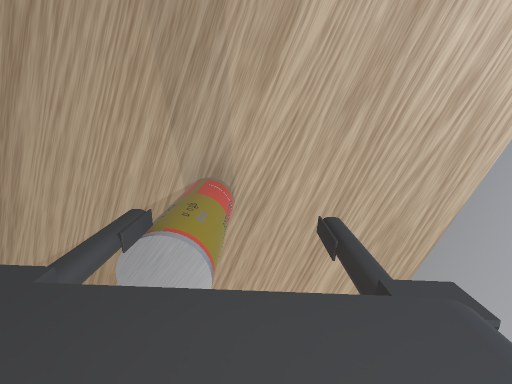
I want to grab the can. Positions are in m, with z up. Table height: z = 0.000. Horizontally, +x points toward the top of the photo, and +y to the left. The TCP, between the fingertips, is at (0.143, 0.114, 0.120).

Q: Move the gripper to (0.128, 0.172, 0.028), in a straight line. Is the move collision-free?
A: No.

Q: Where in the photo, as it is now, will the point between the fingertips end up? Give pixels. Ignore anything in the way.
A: (184, 196)

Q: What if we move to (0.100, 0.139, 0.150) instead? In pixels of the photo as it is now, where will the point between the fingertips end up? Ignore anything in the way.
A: (183, 322)

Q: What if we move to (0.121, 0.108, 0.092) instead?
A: (248, 233)

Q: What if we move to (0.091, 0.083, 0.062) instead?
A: (277, 248)

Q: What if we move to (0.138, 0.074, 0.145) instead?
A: (315, 251)

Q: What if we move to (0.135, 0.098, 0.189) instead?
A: (271, 340)

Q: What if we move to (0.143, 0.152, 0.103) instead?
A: (179, 210)

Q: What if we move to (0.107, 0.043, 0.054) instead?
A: (322, 228)

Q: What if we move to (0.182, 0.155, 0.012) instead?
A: (202, 139)
